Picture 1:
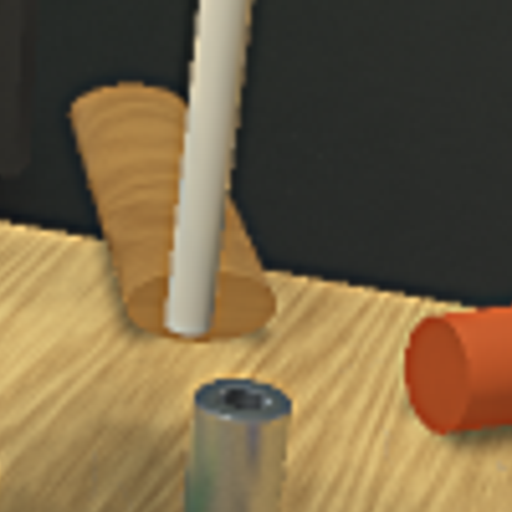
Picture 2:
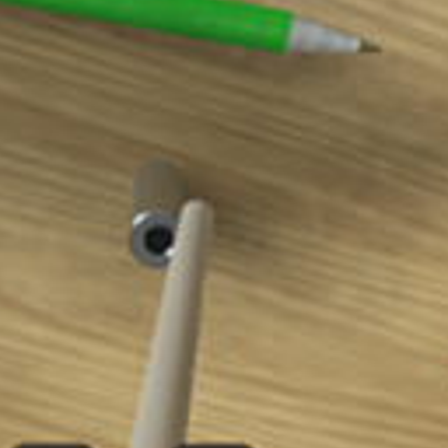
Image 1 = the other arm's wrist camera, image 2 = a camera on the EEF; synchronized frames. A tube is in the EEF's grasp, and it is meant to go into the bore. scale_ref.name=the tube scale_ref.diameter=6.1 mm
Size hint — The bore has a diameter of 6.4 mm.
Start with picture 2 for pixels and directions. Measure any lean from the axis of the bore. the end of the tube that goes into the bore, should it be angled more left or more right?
left

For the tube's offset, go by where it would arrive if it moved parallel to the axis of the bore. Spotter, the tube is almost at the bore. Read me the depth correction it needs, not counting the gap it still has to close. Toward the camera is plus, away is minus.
-6.9 mm

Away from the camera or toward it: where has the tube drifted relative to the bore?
Toward it
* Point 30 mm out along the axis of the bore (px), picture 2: [160, 297]
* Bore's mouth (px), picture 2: [159, 241]
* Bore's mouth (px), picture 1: [243, 397]
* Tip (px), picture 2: [197, 215]
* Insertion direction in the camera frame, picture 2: [0.02, -0.25, 0.97]
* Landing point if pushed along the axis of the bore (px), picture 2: [195, 205]
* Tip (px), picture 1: [188, 323]
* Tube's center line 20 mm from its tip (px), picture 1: [205, 181]
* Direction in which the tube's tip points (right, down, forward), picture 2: [0.12, -0.26, 0.96]
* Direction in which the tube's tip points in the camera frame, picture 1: [-0.05, 0.80, 0.60]
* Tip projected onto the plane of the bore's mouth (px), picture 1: [183, 370]
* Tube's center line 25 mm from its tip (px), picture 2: [189, 261]

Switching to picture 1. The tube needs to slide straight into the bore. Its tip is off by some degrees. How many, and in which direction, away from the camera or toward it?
5 degrees, away from the camera.
